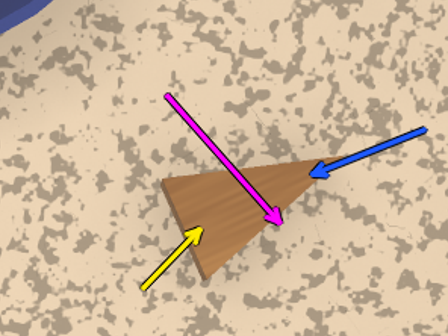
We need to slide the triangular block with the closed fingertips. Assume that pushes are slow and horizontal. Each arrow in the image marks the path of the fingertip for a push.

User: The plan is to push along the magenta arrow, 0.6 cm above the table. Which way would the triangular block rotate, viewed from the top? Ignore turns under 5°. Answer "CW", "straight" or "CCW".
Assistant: CW
